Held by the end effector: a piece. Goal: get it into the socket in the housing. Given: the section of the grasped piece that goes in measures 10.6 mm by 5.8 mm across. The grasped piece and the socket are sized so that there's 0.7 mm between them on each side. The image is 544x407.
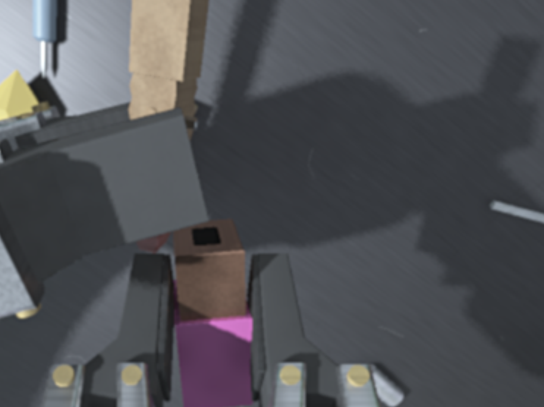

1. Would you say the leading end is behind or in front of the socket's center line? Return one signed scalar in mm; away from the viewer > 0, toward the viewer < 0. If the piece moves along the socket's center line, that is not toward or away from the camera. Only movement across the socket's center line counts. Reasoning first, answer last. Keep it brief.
Leading end at (153, 245), socket at (205, 236)
Gap along the axis ≈ 2.0 mm
Pushed straight in, it lands at (153, 252)
Its miss has a component of 12.6 px toward the viewer
Scale that way ≈ 1.63 px/mm
Offset = 12.6 / 1.63 = 7.7 mm
Final answer: -7.7
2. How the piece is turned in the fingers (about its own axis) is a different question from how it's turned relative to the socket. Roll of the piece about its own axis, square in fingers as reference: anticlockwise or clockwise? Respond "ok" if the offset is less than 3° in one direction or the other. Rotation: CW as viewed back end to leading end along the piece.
Clockwise
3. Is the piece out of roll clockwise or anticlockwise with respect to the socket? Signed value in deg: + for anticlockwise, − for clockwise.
-20
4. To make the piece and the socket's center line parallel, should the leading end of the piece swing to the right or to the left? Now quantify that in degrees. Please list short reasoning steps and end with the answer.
Leading end at (153, 245)
30 mm back along its center line: (163, 115)
If it were straight, that would be at (137, 114)
The difference has a component of 25.9 px to the right
At about 4.77 px/mm, that's 25.9 / 4.77 = 5.4 mm
Its back end leans asin(5.4 / 30) = 10° that way, so its leading end points to the left
Final answer: 10° right
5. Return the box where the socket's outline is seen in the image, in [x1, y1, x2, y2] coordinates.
[190, 226, 222, 246]
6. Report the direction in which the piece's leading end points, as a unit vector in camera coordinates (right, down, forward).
[-0.13, 0.86, 0.50]
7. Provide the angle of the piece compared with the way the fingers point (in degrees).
110
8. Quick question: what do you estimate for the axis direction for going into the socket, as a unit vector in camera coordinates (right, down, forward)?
[0.05, 0.86, 0.51]
